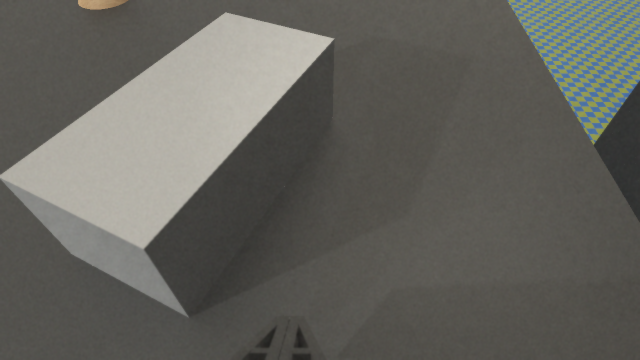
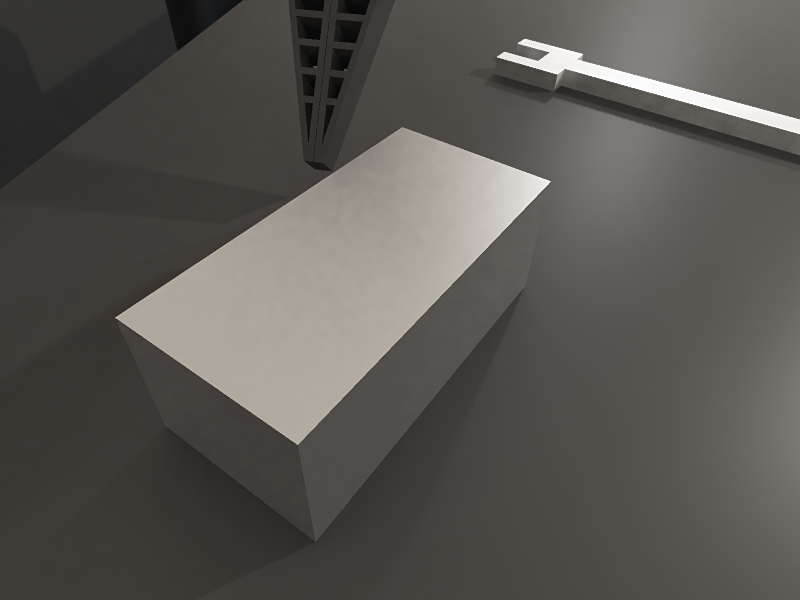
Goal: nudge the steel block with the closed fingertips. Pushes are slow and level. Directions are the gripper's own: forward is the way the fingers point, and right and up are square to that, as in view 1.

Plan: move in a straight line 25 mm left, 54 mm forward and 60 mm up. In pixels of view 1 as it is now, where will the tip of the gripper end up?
[242, 151]

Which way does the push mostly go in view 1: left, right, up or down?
up

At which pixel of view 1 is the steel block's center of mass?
[210, 140]

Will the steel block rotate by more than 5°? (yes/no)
yes

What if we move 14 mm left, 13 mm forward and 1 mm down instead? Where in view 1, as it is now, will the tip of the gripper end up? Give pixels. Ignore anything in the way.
[251, 329]

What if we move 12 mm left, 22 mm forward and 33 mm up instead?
[261, 224]
